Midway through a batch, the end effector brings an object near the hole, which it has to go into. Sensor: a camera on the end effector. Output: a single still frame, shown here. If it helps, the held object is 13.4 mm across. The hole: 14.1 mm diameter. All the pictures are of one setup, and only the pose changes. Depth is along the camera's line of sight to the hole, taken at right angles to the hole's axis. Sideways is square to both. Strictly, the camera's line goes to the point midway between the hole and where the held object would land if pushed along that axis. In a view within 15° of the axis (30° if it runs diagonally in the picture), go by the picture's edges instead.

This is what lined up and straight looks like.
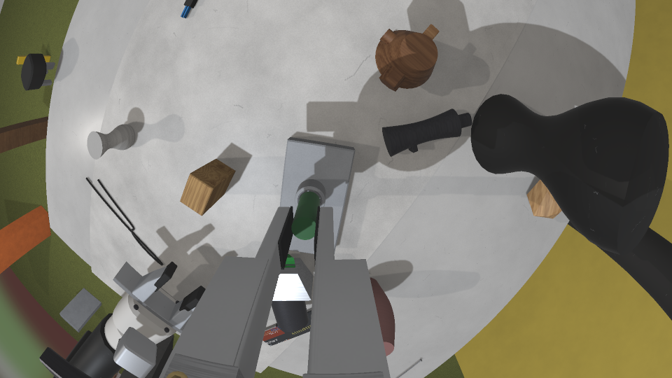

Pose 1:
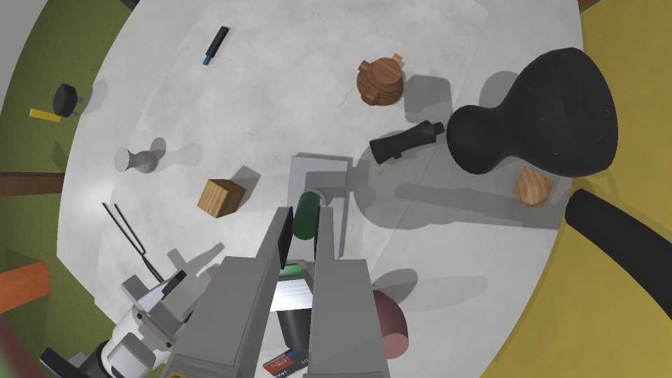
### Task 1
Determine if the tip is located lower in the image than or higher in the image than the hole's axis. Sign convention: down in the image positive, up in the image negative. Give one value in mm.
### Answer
-3

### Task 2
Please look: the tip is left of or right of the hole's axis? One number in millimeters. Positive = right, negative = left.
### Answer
0

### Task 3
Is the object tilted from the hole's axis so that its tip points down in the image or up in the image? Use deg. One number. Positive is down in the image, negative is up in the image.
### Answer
-18

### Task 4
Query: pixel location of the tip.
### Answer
(309, 201)

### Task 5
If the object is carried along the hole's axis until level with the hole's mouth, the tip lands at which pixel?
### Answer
(312, 198)

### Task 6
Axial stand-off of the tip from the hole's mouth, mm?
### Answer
Unclear when looking along the axis: about 17 to 36 mm. A look from the side would settle it.

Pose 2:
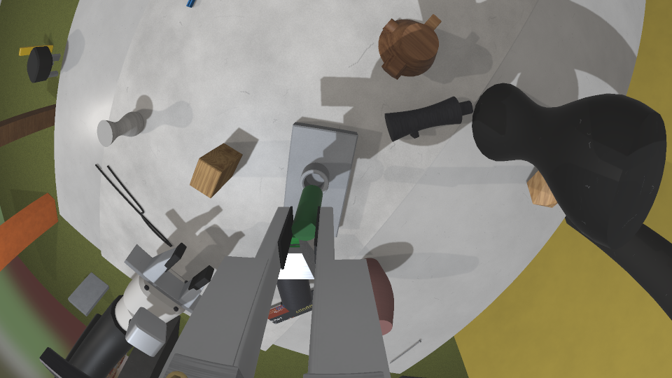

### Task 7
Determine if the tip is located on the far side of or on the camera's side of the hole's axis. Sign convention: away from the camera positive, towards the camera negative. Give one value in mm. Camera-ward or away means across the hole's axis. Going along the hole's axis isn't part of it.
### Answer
2

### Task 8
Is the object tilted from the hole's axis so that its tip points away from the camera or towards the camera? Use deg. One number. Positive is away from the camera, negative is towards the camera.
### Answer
-6

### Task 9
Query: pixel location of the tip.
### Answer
(312, 194)

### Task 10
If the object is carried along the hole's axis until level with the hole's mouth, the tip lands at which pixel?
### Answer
(313, 186)

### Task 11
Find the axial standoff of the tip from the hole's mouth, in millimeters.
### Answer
12 mm

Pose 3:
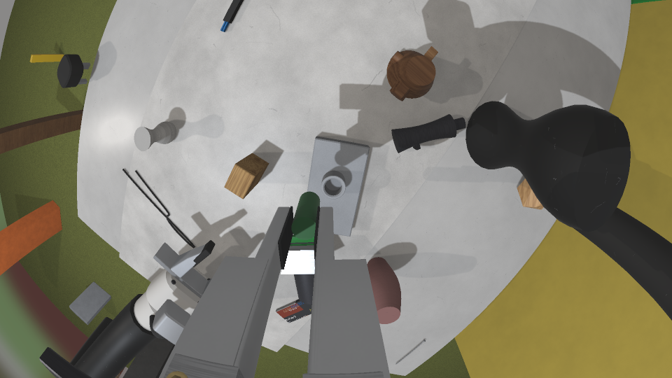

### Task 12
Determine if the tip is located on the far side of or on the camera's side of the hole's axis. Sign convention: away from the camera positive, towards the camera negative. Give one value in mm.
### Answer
-3

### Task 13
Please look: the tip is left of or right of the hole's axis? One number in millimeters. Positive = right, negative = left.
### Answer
-15

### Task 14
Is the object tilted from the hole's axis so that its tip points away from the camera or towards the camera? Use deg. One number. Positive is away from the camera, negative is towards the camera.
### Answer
1

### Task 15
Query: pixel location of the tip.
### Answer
(309, 201)

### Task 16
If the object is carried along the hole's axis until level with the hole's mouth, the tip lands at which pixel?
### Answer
(315, 181)

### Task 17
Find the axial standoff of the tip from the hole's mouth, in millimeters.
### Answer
42 mm

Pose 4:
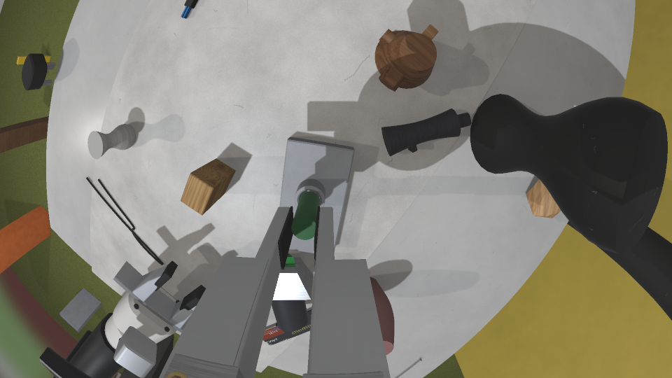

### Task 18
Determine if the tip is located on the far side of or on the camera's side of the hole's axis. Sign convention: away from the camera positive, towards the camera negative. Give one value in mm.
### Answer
0

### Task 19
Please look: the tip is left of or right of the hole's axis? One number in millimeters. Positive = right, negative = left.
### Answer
0

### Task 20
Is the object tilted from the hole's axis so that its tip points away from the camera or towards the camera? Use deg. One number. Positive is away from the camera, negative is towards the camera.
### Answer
0

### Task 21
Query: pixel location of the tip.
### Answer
(309, 201)

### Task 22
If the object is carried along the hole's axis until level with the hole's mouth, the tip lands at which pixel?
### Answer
(309, 200)

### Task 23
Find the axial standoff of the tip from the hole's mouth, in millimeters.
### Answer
1 mm

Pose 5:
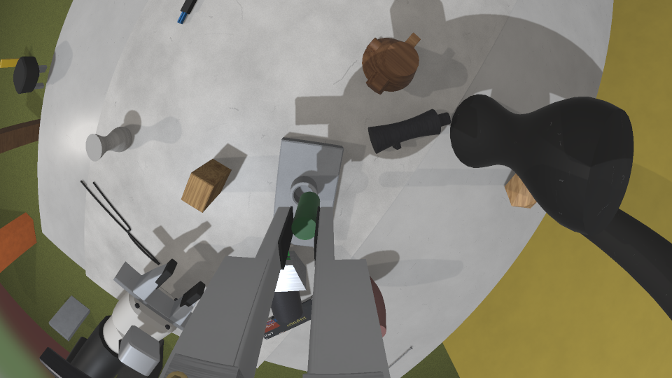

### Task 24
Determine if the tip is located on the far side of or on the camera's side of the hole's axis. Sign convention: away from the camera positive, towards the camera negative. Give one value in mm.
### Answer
-2

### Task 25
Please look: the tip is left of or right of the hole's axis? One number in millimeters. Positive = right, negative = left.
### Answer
4

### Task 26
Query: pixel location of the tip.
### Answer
(309, 201)

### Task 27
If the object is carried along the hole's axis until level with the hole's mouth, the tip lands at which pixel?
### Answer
(309, 193)

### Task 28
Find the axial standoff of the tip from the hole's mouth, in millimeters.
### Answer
15 mm

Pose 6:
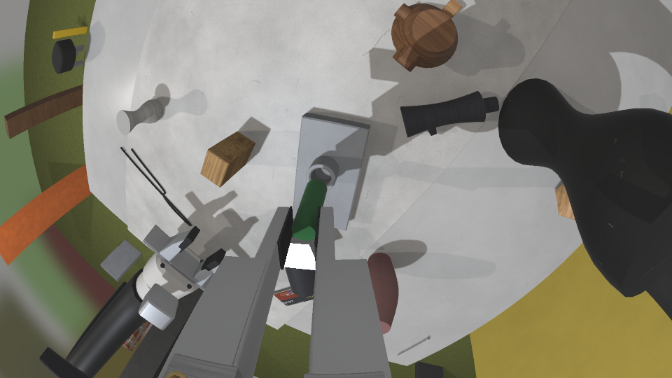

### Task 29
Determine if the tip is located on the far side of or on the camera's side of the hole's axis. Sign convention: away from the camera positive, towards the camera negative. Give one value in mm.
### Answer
2

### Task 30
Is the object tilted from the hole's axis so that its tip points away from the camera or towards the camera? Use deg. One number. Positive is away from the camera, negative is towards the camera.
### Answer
-8

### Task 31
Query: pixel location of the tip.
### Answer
(316, 188)

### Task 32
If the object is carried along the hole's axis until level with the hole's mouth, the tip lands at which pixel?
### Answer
(320, 180)

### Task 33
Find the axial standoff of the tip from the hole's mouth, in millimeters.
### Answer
10 mm

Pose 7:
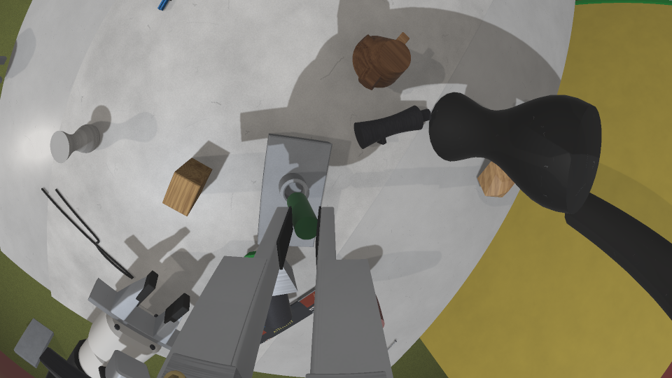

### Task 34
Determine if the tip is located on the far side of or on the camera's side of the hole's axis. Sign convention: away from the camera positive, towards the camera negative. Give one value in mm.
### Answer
2

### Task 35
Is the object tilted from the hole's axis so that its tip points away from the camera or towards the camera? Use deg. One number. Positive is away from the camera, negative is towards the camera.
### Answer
0

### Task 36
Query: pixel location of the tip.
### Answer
(297, 201)

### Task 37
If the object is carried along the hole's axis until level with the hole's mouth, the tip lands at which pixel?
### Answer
(295, 196)

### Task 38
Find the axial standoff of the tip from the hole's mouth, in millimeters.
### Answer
10 mm
